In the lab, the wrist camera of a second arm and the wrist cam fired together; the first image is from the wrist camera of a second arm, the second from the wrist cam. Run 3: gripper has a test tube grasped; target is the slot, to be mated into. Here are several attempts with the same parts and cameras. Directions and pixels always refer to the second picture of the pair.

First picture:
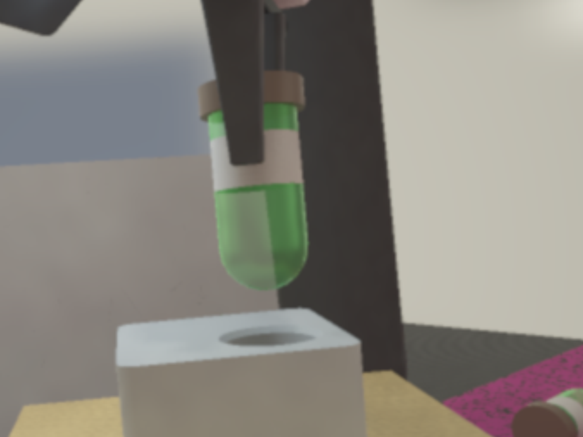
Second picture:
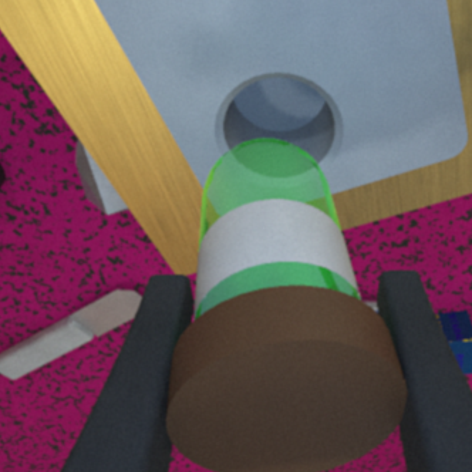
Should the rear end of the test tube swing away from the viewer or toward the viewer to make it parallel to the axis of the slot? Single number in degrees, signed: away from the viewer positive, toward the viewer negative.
1
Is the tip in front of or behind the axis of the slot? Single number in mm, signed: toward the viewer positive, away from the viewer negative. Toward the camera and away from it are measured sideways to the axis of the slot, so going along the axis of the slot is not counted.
-1.0
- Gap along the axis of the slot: 15.1 mm

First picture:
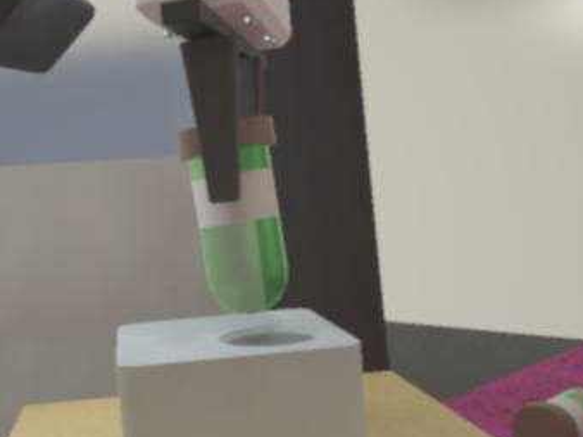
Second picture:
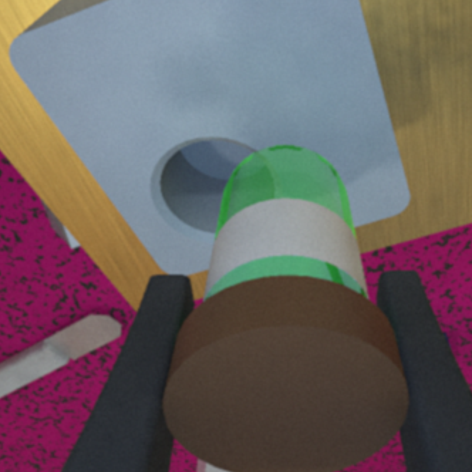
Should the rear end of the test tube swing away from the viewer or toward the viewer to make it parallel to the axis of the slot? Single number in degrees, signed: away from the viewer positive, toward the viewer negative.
4
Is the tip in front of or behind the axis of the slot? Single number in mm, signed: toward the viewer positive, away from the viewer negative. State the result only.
9.8
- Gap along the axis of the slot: 4.6 mm

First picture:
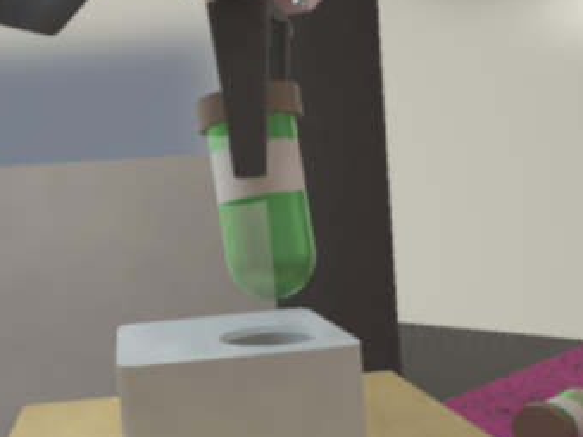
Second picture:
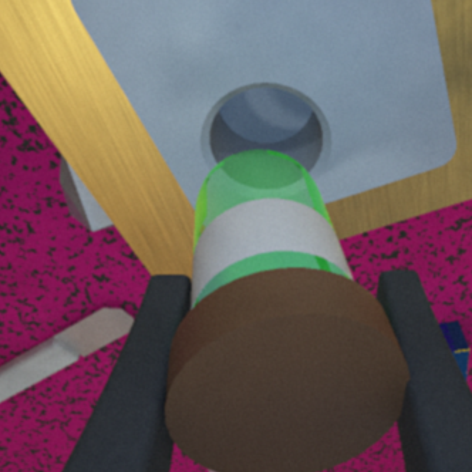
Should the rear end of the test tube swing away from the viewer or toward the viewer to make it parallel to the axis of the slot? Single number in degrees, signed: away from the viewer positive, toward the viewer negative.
5
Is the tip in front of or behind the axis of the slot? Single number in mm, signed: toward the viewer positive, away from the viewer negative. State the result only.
-3.7
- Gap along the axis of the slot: 12.0 mm
